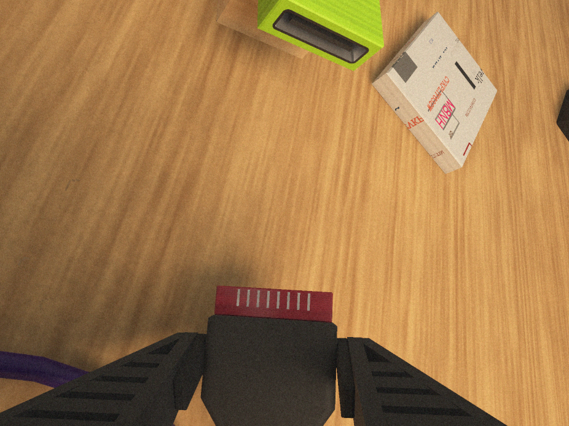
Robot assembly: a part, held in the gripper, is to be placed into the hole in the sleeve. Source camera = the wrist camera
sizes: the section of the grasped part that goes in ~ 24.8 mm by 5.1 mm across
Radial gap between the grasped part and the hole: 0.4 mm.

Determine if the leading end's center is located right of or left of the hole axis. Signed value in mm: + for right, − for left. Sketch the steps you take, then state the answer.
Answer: Leading end at [275, 289], hole at [322, 38]
Gap along the axis ≈ 63.3 mm
Pushed straight in, it lands at [276, 52]
Its miss has a component of 46.2 px left
Scale that way ≈ 3.8 px/mm
Offset = 46.2 / 3.8 = 12.2 mm
So: -12.2
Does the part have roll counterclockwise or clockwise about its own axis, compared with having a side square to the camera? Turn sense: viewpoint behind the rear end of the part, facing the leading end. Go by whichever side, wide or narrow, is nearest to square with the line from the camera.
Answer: counterclockwise
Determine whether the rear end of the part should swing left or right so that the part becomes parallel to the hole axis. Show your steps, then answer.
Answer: Leading end at [275, 289]
20 mm back along its center line: [269, 387]
If it were straight, that would be at [274, 389]
The difference has a component of 6.1 px left
At about 4.89 px/mm, that's 6.1 / 4.89 = 1.2 mm
Its rear end leans asin(1.2 / 20) = 3° that way, so its leading end points right
So: right
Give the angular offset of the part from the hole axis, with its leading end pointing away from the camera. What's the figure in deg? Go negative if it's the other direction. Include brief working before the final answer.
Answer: Leading end at [275, 289]
20 mm back along its center line: [269, 387]
If it were straight, that would be at [274, 389]
The difference has a component of 1.2 px farther from the camera
At about 0.56 px/mm, that's 1.2 / 0.56 = 2.1 mm
Its rear end leans asin(2.1 / 20) = 6° that way, so its leading end points closer to the camera
So: -6
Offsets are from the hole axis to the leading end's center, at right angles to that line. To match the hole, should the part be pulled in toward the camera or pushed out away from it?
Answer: Pulled in
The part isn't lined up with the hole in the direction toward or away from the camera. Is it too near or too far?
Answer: Too far
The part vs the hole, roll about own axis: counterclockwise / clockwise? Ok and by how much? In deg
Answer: 36° counterclockwise
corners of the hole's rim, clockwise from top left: [286, 10], [367, 50], [352, 62], [274, 26]
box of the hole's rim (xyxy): [274, 10, 367, 62]
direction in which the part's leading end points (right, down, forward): [0.06, -0.97, 0.23]
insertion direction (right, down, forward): [0.01, -0.94, 0.34]
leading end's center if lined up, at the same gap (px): [332, 285]
